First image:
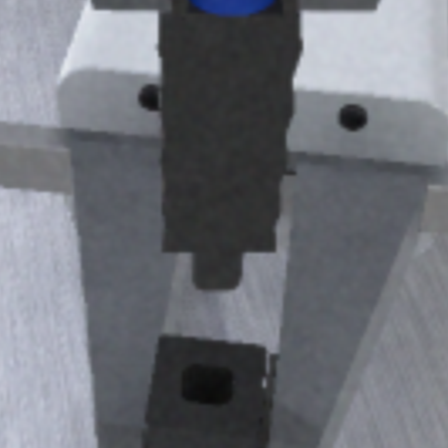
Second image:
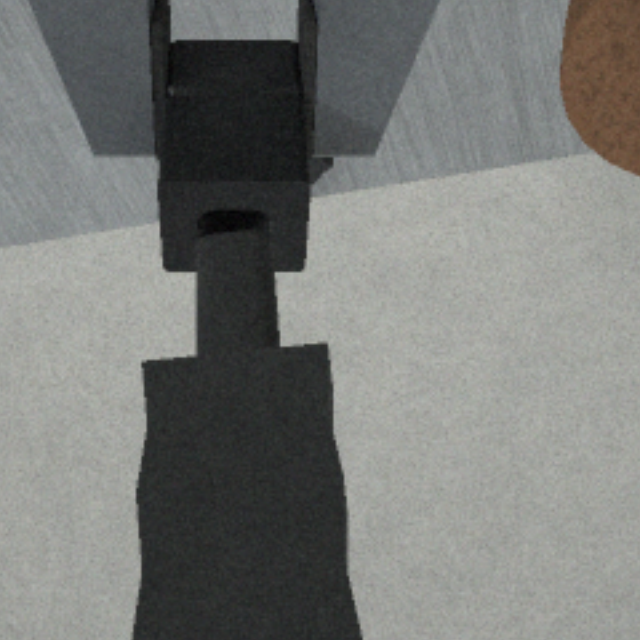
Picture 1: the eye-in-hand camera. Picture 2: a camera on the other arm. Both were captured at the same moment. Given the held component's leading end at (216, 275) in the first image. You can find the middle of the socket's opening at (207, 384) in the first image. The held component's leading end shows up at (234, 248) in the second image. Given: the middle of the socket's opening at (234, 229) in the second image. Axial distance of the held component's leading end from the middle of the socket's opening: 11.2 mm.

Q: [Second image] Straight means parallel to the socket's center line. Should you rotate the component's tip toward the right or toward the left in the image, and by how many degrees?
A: Toward the right, 2°

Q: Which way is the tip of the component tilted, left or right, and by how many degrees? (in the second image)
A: Left, 2 degrees

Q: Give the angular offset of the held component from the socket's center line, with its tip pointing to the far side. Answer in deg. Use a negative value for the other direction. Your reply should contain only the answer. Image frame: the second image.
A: -3

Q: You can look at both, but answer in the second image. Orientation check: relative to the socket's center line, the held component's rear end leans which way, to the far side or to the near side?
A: Far side

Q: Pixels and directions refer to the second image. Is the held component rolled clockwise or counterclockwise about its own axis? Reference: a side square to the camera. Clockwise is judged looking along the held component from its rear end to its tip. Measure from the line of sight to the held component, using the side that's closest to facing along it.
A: Counterclockwise

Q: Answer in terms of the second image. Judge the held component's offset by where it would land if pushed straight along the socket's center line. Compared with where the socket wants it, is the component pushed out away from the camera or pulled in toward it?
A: Pulled in

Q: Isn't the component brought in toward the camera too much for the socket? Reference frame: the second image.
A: Yes
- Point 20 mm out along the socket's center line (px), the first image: (206, 307)
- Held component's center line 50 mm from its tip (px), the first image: (229, 31)
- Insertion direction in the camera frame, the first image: [-0.01, 0.66, 0.75]
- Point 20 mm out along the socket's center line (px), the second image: (234, 407)
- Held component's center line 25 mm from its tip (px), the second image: (246, 554)
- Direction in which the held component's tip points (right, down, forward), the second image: [-0.03, -0.70, 0.71]
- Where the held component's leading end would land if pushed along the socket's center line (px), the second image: (234, 157)
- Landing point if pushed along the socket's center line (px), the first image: (216, 318)

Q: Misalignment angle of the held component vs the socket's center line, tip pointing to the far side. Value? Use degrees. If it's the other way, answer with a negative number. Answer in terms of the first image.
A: +4

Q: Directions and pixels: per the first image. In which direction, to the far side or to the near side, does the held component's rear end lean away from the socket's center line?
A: Near side
